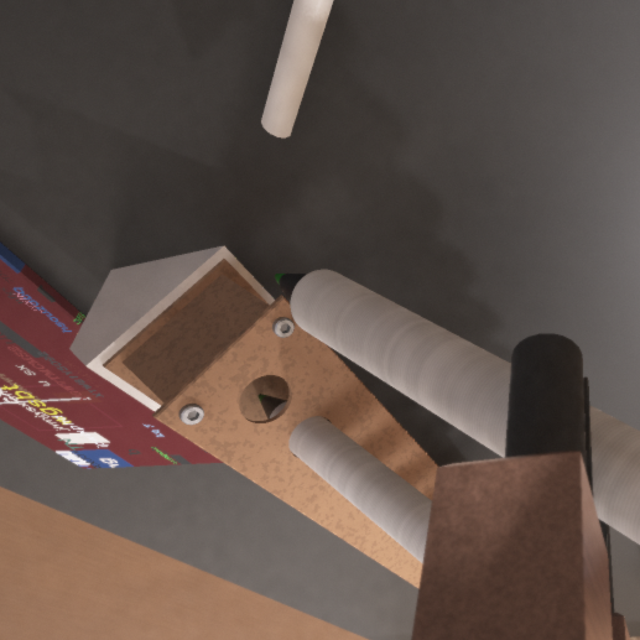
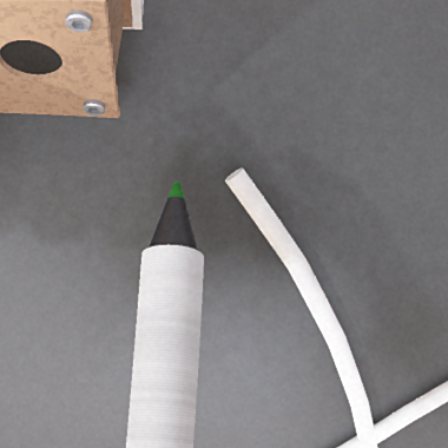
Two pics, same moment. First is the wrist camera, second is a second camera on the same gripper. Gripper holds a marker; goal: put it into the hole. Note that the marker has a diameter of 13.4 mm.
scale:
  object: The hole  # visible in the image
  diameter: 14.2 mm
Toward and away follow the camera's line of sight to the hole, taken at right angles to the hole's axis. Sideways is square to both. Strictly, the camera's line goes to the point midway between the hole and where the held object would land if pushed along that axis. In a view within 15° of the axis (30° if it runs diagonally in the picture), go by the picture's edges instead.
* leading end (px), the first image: x=277, y=276
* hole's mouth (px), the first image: x=266, y=399
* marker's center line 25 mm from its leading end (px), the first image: x=343, y=314
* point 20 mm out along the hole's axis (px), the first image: x=307, y=433
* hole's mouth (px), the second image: x=30, y=60
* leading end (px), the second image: x=177, y=182
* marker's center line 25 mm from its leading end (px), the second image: x=170, y=288
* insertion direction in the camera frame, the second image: [0.12, -0.94, 0.31]
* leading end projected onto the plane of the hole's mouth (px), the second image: x=182, y=121
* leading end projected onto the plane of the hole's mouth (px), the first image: x=240, y=253
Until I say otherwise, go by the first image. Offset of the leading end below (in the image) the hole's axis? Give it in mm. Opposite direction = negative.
-25
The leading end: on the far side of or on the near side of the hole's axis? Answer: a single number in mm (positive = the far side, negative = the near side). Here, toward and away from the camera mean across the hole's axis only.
-30
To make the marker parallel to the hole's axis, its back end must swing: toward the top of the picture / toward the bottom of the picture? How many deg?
0.6° down
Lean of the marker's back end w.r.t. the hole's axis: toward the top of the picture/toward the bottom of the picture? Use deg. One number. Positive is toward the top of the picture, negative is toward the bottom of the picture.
0.6
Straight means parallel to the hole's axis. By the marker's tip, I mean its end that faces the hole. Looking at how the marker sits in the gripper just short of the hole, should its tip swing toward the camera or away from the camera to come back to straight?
Its tip should swing 1.6° toward the camera.
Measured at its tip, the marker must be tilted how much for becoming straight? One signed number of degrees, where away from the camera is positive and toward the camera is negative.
-1.6°
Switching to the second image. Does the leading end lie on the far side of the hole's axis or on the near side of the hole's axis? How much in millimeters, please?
16 mm to the far side
